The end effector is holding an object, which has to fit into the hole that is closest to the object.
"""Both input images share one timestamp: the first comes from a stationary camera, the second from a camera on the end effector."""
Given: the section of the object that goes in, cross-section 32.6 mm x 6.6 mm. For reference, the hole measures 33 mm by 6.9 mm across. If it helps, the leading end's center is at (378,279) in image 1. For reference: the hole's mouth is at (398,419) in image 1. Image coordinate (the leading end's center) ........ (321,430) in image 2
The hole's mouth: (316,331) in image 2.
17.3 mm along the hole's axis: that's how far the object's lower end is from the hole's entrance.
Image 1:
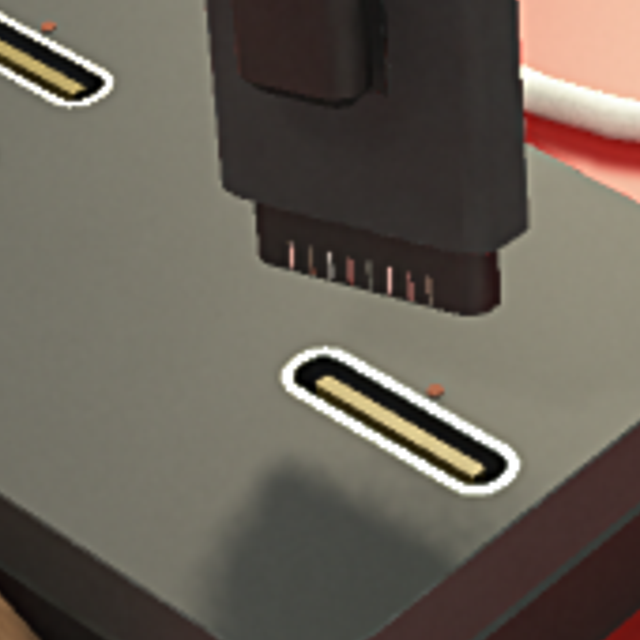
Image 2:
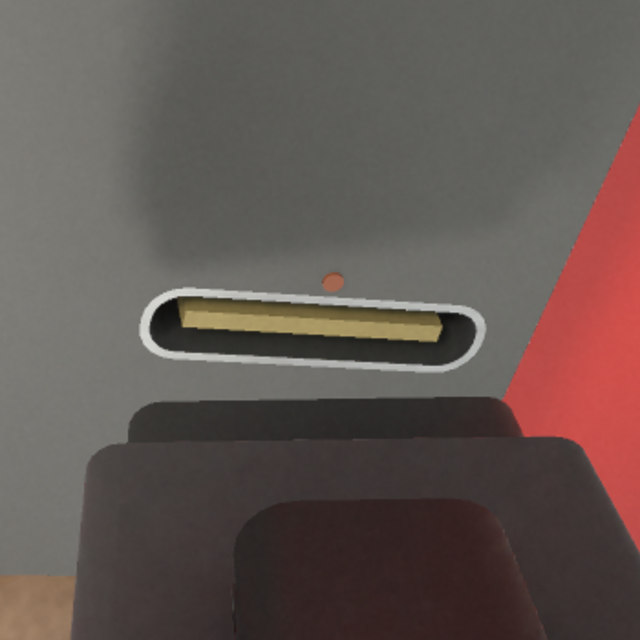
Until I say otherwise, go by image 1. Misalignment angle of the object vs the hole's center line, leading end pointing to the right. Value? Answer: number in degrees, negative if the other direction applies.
-3
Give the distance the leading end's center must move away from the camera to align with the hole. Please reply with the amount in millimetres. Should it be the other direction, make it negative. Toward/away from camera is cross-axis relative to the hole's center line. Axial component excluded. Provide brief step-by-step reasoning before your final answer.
Image 1: leading end at (378,279), hole at (398,419)
Image 2: leading end at (321,430), hole at (316,331)
Let g be the gap along the axis, d the offset away from image 1's camera, and s the offset to the right in image 1
s ≈ -0.2 mm
In image 1 it looks 16.4 mm out along the axis: 0.75 g + 0.67 d = 16.4
In image 2 it looks 8.1 mm out along the axis: 0.67 g - 0.69 d - 0.27 s = 8.1
Solving: g = 17.3 mm, d = 5.1 mm
=> -5.1
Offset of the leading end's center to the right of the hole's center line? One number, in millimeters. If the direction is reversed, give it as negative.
-0.2
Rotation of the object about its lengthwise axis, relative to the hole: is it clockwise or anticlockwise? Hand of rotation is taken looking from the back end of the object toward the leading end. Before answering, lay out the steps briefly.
Across its leading end, its midline runs from (266,250) to (494,310)
Matched to the hole, that would run from (283,241) to (478,319)
So it's rolled about 10° anticlockwise
=> Anticlockwise
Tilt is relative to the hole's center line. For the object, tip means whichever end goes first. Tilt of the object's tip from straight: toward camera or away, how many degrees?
Toward, 14°
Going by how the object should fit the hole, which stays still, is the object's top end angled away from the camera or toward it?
The top end is angled 14 degrees away from the camera.
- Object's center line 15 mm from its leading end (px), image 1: (370,161)
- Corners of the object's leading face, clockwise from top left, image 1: (249,261), (284,239), (510,298), (477,321)
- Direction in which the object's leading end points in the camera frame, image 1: [0.00, 0.90, 0.43]
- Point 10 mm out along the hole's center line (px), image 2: (339,402)
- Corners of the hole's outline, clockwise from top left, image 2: (157,293), (484,314), (461,367), (145,350)
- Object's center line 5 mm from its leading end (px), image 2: (328,464)
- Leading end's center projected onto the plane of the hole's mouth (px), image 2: (282,303)
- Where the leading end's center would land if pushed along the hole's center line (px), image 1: (392,390)
